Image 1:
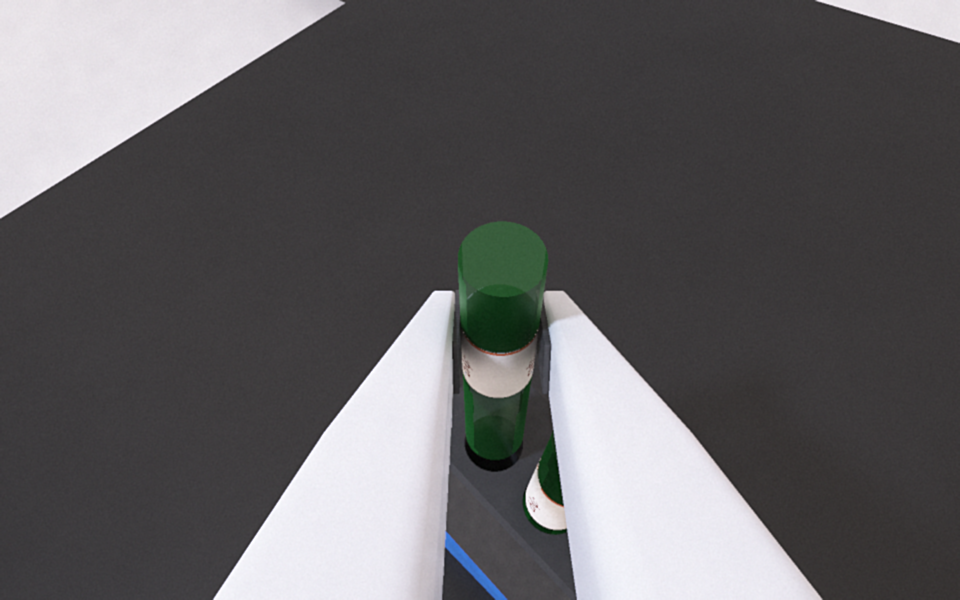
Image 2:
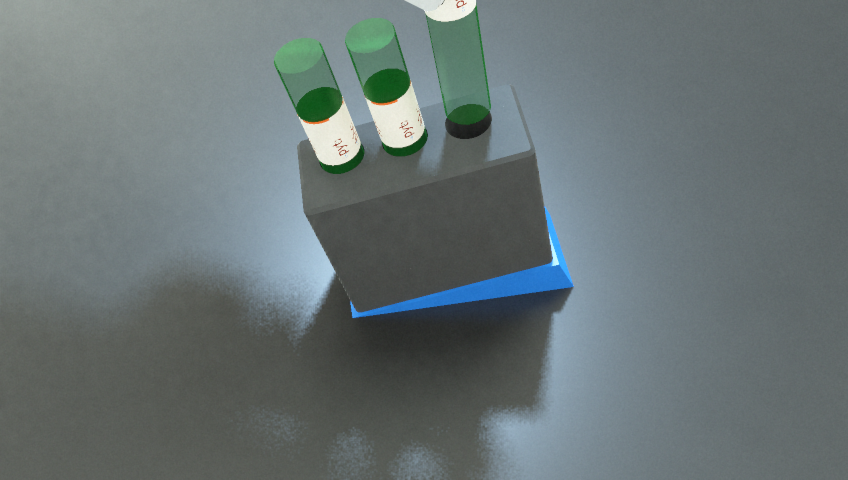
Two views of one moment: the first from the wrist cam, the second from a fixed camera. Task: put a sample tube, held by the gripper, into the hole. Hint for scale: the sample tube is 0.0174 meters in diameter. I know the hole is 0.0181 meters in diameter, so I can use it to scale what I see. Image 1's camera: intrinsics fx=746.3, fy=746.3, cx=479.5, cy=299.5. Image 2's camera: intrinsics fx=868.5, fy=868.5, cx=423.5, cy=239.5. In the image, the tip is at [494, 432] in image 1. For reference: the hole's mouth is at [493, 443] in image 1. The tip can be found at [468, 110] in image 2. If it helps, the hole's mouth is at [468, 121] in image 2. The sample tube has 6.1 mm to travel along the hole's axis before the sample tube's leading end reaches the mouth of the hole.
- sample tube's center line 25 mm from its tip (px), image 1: [496, 400]
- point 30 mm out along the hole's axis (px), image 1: [503, 405]
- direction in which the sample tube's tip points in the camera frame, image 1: [0.00, 0.51, 0.86]
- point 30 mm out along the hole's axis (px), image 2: [454, 63]
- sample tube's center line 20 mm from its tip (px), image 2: [461, 68]
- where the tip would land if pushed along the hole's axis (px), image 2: [470, 121]
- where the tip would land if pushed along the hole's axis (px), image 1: [492, 439]
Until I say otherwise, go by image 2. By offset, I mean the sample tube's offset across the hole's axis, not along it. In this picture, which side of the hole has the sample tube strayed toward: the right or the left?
It has strayed toward the right.
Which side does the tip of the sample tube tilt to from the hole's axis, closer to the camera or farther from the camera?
closer
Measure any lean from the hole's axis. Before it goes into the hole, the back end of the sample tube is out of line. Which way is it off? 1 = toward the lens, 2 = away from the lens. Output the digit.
2
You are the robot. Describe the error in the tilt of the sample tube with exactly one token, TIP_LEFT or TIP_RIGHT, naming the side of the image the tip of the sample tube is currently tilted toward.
TIP_LEFT
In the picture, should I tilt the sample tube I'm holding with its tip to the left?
No
